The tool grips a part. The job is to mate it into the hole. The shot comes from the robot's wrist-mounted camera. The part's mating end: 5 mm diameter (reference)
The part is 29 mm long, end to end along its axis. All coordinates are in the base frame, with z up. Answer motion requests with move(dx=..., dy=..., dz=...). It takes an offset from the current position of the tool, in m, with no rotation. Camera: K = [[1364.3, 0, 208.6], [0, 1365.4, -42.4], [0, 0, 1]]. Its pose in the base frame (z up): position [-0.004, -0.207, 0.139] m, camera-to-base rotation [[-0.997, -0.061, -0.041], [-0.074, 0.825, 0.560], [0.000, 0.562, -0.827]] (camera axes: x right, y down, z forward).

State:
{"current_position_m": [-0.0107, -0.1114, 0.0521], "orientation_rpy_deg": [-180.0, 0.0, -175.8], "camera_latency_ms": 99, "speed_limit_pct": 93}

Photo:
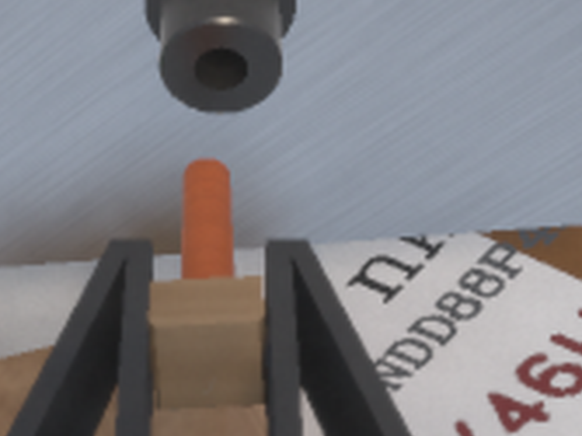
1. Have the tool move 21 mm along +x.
move(dx=0.0210, dy=0.0000, dz=0.0000)
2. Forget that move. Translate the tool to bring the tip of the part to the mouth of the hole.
move(dx=-0.0009, dy=-0.0085, dz=-0.0076)
